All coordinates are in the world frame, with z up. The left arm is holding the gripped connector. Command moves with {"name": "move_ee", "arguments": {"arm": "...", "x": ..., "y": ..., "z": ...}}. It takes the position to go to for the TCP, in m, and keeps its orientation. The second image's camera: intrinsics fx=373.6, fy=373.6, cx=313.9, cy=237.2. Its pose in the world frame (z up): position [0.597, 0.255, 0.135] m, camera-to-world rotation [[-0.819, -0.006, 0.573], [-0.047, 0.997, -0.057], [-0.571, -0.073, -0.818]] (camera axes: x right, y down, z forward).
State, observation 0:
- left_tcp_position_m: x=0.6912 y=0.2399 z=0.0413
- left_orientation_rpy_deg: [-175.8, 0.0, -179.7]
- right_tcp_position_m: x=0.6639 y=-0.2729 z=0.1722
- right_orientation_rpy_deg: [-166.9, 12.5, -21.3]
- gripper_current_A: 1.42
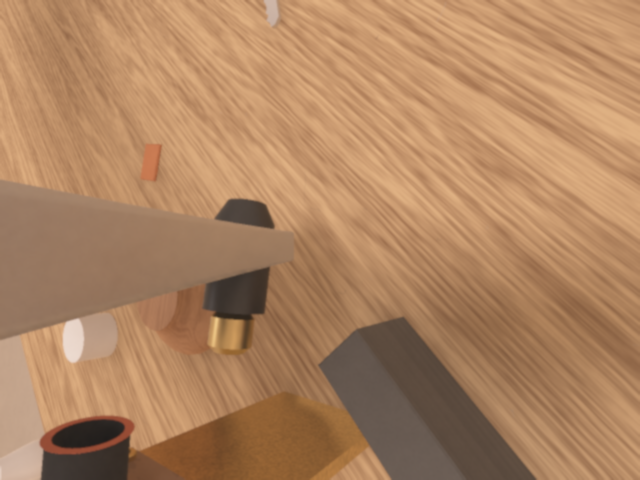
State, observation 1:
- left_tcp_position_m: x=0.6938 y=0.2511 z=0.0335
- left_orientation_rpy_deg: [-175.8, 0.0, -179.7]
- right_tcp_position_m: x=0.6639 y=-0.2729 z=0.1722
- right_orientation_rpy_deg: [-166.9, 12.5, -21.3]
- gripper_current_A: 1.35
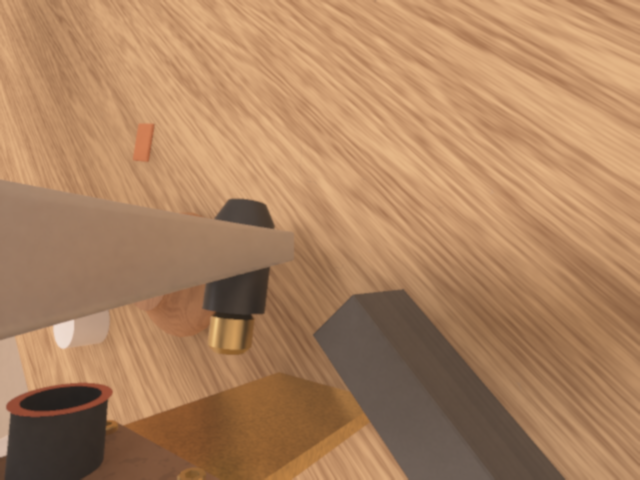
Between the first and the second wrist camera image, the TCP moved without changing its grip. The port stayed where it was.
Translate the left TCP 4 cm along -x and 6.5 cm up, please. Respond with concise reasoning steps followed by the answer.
Now at x=0.6938 y=0.2511 z=0.0335
Move by x=-0.0400 y=0.0000 z=0.0650
x: 0.6938 - 0.0400 = 0.6538
y: 0.2511 + 0.0000 = 0.2511
z: 0.0335 + 0.0650 = 0.0985
=> {"name": "move_ee", "arguments": {"arm": "left", "x": 0.6538, "y": 0.2511, "z": 0.0985}}
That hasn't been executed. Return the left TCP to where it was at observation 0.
{"name": "move_ee", "arguments": {"arm": "left", "x": 0.6912, "y": 0.2399, "z": 0.0413}}
